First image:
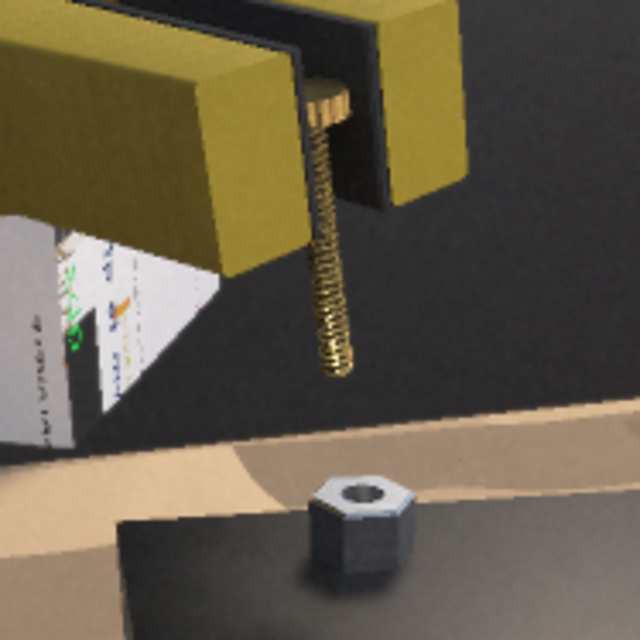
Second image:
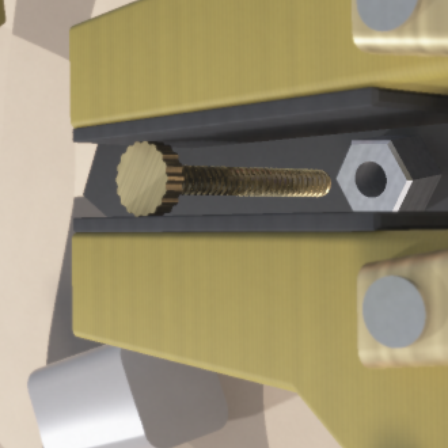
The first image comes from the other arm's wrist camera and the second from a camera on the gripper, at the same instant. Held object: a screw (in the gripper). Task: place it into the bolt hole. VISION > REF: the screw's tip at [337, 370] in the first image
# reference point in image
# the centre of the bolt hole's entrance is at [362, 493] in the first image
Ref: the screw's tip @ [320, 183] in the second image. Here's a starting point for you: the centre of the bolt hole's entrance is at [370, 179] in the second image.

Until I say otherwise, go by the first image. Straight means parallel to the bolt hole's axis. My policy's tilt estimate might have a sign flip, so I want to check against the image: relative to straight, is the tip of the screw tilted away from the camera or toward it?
The tip is tilted away from the camera.

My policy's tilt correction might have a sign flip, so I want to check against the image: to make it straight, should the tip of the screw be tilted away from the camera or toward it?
The tip should be tilted toward the camera.

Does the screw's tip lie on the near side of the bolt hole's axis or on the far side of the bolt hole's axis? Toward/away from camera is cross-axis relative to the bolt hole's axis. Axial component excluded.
Far side

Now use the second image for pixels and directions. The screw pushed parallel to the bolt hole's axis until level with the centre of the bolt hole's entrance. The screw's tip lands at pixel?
[388, 170]

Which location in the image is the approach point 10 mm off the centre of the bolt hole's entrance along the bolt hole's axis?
[315, 190]

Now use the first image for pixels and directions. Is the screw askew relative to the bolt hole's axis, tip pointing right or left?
Right

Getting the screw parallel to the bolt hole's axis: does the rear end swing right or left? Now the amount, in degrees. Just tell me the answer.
5.7 degrees right

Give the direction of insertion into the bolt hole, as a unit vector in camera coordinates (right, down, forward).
[-0.06, 0.86, 0.51]

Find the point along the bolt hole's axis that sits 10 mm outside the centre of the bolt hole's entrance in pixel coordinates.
[363, 395]

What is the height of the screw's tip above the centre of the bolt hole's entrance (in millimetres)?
12

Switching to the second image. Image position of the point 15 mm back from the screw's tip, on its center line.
[222, 181]

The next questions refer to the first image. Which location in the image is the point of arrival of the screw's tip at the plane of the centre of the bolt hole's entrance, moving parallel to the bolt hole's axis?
[337, 488]
